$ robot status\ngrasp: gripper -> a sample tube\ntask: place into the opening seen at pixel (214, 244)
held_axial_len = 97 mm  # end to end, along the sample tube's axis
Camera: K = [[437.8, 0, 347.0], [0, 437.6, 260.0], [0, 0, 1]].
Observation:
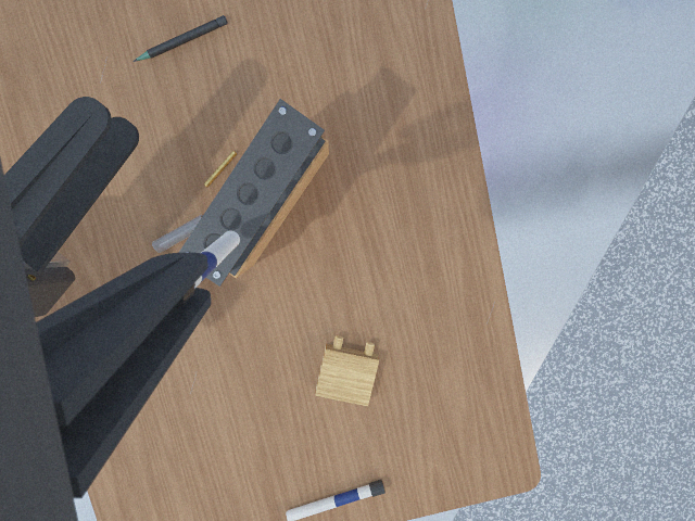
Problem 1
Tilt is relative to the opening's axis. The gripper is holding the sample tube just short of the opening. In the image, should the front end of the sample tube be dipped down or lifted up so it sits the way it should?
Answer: down

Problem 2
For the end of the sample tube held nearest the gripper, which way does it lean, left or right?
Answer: left

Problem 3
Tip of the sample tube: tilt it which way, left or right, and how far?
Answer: 2° to the left

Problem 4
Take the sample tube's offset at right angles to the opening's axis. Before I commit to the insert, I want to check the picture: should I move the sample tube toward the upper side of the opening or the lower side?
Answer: Move it toward the lower side in the picture.

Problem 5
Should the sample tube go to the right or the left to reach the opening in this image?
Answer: The left

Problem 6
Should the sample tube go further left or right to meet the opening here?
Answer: left

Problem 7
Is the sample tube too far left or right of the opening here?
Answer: right
